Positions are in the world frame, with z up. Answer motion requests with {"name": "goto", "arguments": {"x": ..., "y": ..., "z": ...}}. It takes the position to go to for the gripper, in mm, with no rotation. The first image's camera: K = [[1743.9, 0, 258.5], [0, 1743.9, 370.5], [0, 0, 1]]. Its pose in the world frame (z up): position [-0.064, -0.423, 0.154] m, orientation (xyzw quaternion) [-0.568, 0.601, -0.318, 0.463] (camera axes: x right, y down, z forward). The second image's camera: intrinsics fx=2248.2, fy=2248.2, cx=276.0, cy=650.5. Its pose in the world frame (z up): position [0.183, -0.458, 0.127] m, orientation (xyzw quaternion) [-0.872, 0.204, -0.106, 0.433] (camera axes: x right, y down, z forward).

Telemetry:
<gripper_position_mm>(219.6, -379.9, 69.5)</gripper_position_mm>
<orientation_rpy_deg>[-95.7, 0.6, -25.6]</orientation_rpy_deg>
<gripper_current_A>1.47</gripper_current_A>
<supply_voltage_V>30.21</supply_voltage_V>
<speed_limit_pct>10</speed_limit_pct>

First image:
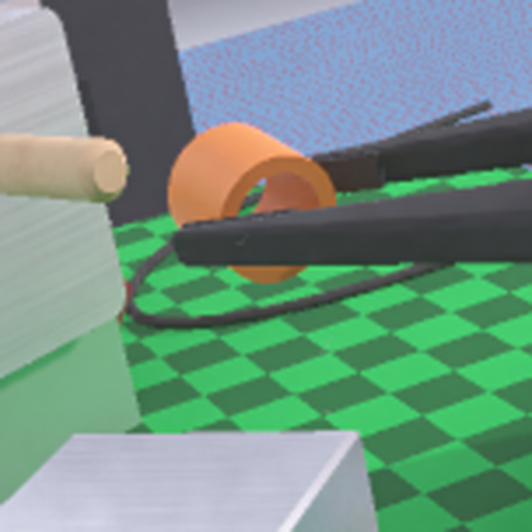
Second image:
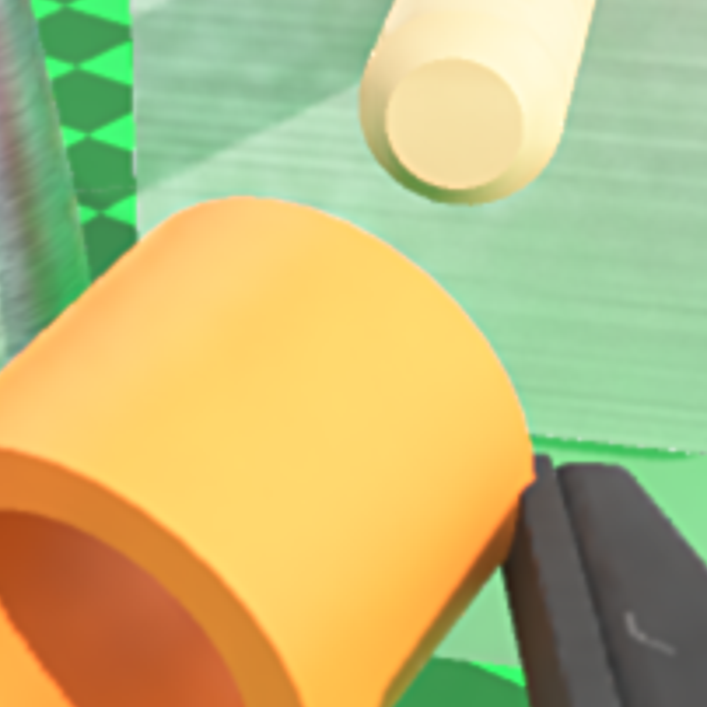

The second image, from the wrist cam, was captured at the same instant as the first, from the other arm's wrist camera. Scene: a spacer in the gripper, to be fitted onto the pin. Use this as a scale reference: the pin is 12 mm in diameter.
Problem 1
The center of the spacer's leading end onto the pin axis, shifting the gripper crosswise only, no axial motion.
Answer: {"name": "goto", "arguments": {"x": 221.0, "y": -381.0, "z": 69.9}}
